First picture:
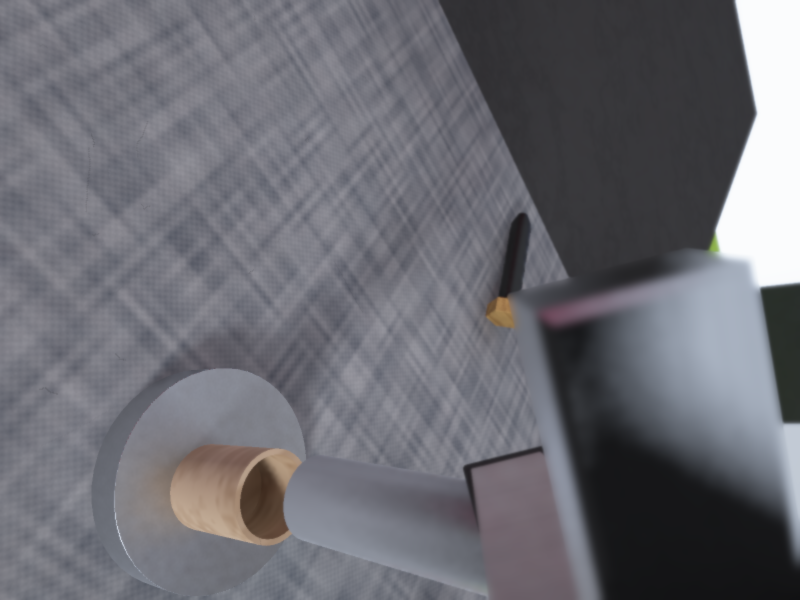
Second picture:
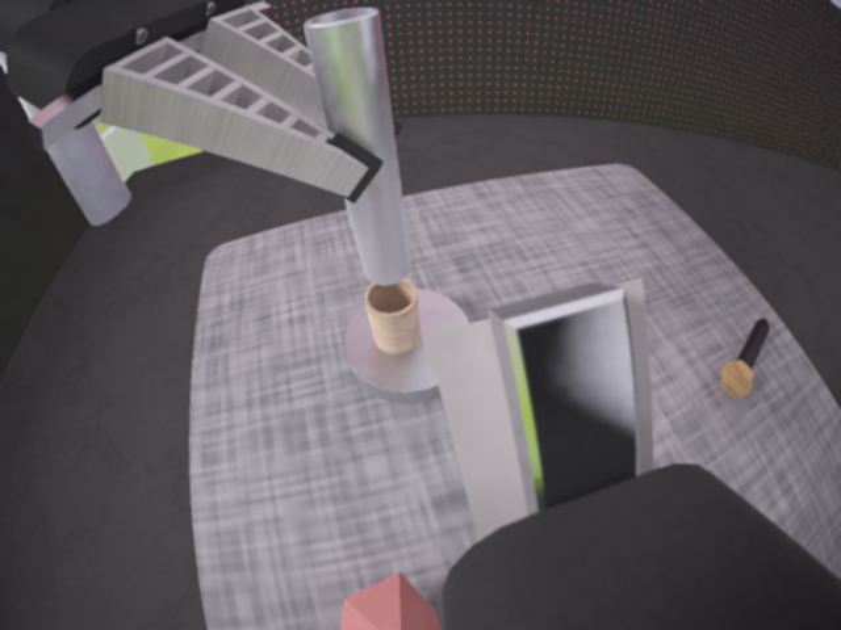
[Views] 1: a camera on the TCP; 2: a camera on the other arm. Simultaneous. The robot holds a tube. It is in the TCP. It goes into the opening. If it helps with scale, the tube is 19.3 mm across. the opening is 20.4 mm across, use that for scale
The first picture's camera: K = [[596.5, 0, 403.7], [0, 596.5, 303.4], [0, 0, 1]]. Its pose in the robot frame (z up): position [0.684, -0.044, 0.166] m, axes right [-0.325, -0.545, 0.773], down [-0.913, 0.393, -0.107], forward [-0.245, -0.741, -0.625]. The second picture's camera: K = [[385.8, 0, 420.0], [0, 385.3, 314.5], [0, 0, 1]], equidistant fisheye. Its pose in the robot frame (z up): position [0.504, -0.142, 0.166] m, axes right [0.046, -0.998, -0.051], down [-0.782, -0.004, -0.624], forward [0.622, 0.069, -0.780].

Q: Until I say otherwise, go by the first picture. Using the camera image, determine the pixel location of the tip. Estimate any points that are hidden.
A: (315, 497)

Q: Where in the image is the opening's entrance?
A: (274, 496)

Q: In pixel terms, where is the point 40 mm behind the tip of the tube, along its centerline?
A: (460, 531)

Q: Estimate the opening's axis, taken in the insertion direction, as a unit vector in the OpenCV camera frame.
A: [-0.77, 0.11, 0.63]

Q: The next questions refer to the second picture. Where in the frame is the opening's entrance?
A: (390, 295)

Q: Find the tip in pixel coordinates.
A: (387, 266)

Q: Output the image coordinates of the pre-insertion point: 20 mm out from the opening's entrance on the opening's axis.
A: (385, 261)

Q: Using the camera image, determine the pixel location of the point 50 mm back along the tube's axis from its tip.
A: (367, 163)

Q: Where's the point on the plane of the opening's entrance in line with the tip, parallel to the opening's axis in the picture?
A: (391, 292)

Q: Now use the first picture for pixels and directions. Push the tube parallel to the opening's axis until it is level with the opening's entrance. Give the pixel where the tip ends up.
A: (272, 491)

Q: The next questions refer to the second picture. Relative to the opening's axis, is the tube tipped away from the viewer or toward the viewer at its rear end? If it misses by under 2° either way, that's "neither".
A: Toward

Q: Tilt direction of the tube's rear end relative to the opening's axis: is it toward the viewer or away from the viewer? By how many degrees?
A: Toward, 4°

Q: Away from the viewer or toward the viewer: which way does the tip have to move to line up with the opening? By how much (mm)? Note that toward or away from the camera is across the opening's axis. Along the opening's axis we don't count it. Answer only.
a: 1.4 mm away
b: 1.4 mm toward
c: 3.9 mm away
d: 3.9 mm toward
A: b

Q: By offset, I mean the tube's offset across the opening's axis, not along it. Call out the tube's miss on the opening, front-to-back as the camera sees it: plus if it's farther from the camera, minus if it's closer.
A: +1.4 mm

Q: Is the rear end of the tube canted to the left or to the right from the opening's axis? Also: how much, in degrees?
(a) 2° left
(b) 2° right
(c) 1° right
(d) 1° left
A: a
